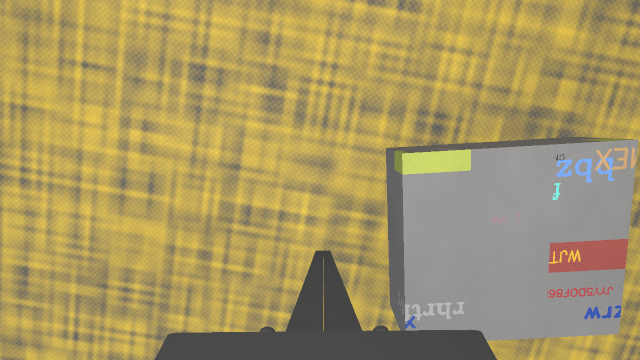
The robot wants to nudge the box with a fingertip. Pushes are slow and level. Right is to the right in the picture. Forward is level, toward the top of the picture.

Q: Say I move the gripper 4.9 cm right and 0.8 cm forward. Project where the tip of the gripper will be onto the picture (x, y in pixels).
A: (429, 238)

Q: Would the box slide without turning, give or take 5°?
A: Yes

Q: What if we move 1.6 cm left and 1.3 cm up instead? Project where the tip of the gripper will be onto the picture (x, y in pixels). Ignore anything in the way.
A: (285, 266)

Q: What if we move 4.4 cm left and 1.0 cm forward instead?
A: (229, 233)

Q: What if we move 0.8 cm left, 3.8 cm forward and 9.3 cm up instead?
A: (280, 259)

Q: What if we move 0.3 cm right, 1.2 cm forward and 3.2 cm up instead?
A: (330, 258)
